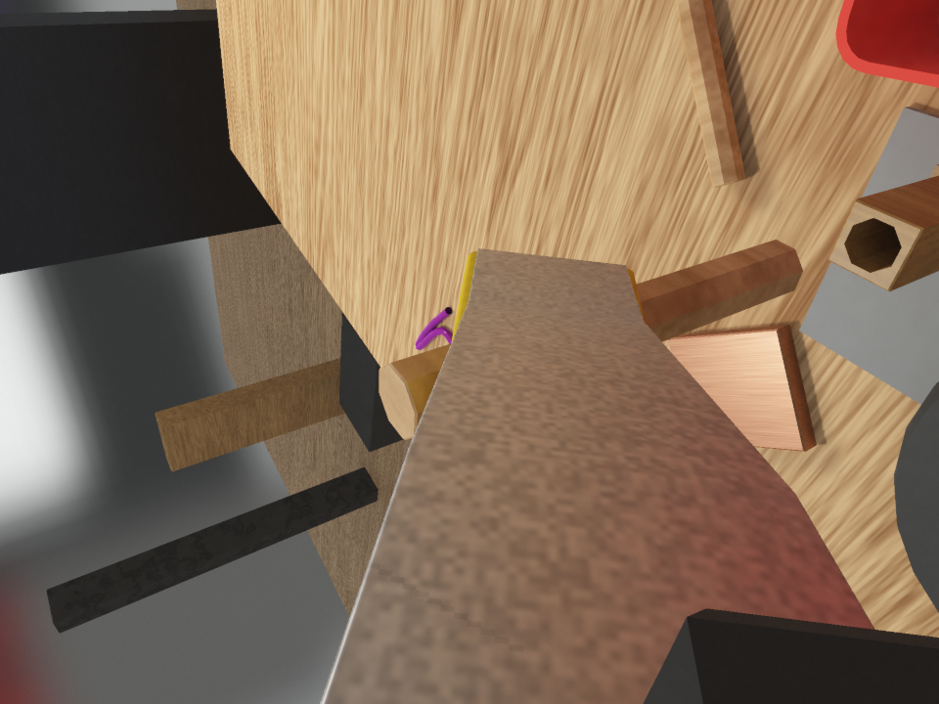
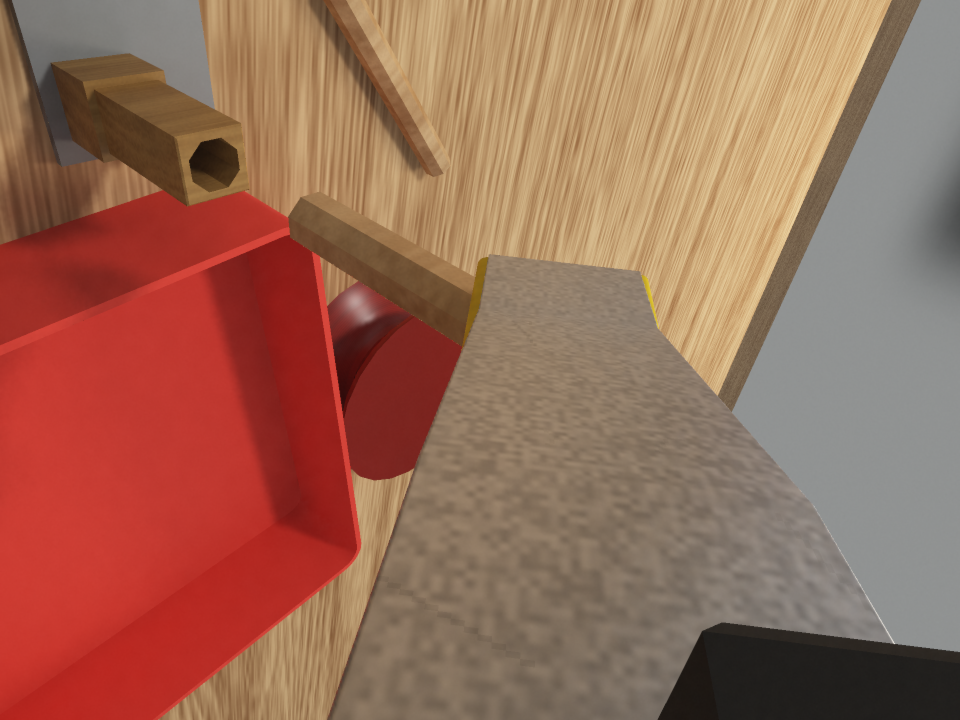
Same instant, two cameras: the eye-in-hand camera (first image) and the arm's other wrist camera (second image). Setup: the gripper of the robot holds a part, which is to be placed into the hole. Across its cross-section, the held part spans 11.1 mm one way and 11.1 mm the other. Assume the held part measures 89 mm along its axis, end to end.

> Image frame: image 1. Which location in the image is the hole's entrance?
(871, 245)
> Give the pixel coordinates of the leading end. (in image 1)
(776, 267)
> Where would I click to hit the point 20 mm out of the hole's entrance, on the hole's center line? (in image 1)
(821, 263)
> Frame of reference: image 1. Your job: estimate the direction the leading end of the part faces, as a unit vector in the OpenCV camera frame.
[0.83, -0.28, 0.48]
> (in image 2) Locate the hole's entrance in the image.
(215, 165)
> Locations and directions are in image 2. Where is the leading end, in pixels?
(311, 219)
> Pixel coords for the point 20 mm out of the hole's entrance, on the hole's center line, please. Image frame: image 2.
(265, 195)
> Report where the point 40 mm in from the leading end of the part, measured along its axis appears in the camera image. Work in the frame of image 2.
(447, 299)
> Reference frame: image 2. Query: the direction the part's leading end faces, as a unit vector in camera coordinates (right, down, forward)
[-0.73, -0.46, 0.51]
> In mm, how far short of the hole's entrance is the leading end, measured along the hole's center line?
33.3 mm
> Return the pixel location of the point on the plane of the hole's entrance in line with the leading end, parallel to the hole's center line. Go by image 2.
(224, 167)
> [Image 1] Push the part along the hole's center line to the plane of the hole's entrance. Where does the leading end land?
(865, 237)
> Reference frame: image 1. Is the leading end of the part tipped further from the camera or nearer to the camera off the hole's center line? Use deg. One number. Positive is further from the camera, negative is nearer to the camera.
0
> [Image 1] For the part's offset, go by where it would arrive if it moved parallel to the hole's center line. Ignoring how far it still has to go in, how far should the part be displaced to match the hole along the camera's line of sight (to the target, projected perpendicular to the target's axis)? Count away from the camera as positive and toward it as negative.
-0.8 mm
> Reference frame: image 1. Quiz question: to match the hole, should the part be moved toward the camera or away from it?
Toward it
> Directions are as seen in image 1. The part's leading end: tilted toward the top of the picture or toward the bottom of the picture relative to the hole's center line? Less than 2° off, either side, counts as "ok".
ok
